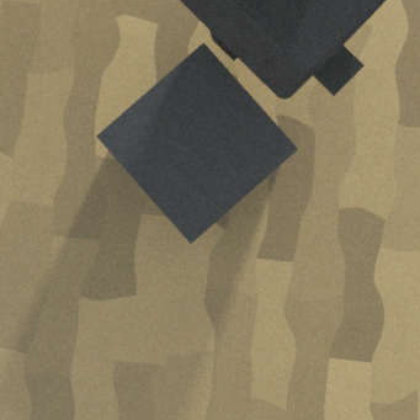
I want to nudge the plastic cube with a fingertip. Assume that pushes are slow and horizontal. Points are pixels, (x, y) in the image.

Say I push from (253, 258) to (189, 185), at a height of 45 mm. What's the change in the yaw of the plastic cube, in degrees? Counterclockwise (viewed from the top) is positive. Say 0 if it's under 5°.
-11
